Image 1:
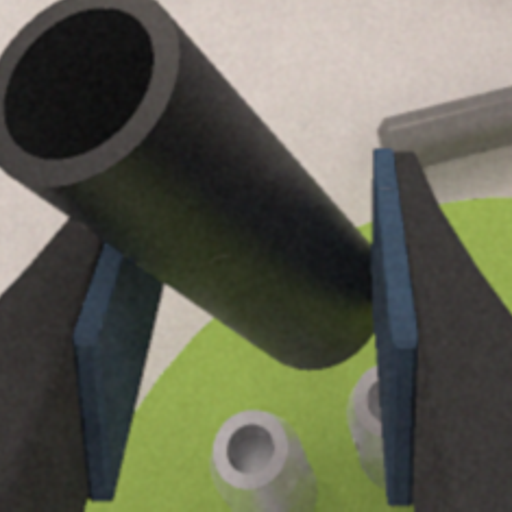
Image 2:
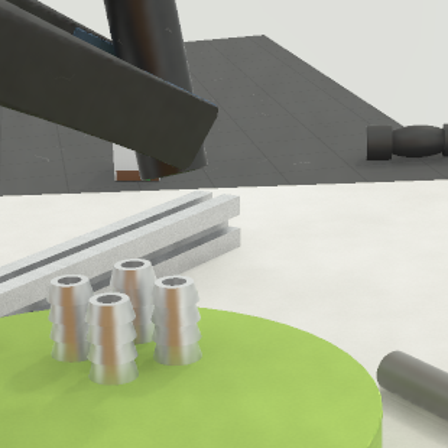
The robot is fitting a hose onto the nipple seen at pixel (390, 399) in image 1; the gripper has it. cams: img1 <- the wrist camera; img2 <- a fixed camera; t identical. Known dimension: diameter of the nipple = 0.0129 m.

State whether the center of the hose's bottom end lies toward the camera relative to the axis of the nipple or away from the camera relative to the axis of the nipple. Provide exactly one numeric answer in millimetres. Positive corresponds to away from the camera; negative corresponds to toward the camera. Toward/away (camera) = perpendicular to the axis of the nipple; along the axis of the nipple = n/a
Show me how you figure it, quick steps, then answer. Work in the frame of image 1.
Image 1: bottom at (316, 295), nipple at (390, 399)
Image 2: bottom at (174, 173), nipple at (174, 281)
Let g be the gap along the axis, d the offset away from image 1's camera, and s the offset to the right in image 1
s ≈ -5.8 mm
In image 1 it looks 12.8 mm out along the axis: 0.33 g + 0.94 d + 0.06 s = 12.8
In image 2 it looks 27.7 mm out along the axis: 0.95 g + 0.16 d - 0.28 s = 27.7
Solving: g = 26.7 mm, d = 4.6 mm
Answer: 4.6

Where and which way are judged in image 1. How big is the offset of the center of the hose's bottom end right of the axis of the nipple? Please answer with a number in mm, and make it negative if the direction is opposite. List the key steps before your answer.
Bottom at (316, 295), nipple at (390, 399)
Gap along the axis ≈ 26.7 mm
Pushed straight on, it lands at (340, 376)
Its miss has a component of 42.7 px left
Scale that way ≈ 7.36 px/mm
Offset = 42.7 / 7.36 = 5.8 mm
Answer: -5.8

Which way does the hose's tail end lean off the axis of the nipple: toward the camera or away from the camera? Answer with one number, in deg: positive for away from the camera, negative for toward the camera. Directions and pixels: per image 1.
-3

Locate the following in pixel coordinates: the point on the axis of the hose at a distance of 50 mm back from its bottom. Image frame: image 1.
(104, 105)

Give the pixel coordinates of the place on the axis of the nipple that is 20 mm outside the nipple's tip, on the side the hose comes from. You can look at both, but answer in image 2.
(170, 206)

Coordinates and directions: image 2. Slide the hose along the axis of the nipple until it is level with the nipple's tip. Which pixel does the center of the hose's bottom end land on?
(178, 272)

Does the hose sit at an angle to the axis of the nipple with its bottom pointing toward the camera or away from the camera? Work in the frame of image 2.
toward

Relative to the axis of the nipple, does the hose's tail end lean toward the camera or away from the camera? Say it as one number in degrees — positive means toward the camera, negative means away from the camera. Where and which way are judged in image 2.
-11
